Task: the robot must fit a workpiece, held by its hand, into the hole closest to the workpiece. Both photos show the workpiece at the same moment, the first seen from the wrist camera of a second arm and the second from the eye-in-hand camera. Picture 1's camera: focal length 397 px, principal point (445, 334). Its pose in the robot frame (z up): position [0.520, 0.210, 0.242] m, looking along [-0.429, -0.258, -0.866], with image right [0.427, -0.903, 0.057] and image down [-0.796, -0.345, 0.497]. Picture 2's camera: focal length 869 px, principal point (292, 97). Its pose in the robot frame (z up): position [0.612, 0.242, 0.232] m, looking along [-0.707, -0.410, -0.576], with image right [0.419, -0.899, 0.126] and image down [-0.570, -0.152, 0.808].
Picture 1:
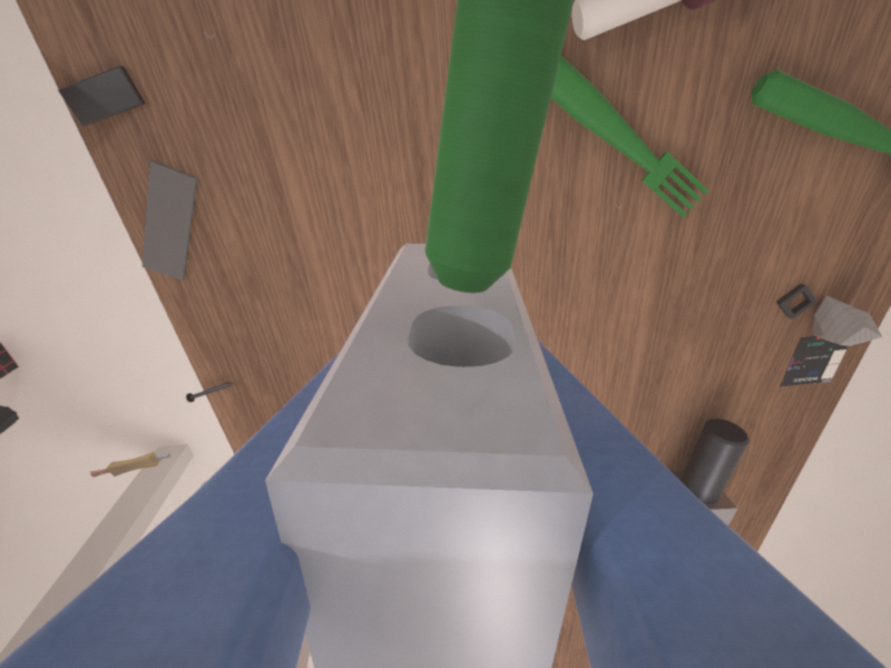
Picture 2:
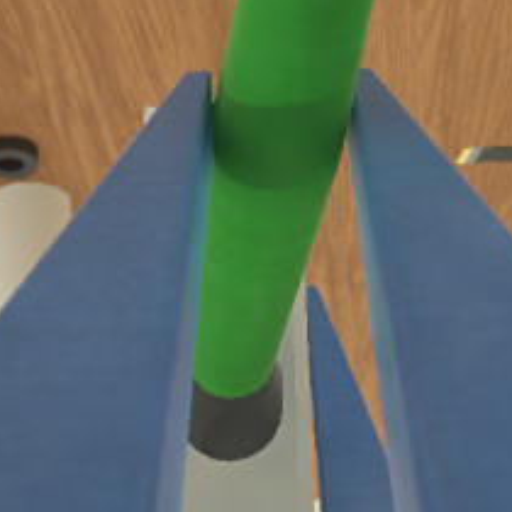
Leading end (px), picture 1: (463, 279)
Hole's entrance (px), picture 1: (461, 331)
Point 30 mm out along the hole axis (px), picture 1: (469, 82)
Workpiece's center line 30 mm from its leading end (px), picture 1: (510, 17)
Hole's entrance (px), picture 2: (231, 389)
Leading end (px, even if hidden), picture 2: (229, 348)
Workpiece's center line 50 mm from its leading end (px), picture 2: (273, 139)
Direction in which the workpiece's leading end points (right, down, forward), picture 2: [-0.14, 0.62, 0.77]
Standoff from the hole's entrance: 6.6 mm
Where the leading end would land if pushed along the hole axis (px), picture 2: (231, 367)
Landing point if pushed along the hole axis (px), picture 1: (462, 321)
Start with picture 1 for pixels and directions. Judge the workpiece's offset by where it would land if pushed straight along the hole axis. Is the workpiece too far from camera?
Yes
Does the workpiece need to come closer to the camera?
Yes.
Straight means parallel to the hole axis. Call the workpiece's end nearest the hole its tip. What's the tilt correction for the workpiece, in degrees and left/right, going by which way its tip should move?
8° right
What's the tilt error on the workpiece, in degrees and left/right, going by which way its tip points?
8° left
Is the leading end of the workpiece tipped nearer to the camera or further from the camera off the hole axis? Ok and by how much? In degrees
Further, 1°
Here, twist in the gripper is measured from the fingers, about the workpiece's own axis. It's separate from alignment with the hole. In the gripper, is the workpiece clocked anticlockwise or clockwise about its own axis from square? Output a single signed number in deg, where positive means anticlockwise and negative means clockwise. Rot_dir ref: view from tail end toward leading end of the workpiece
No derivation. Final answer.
0
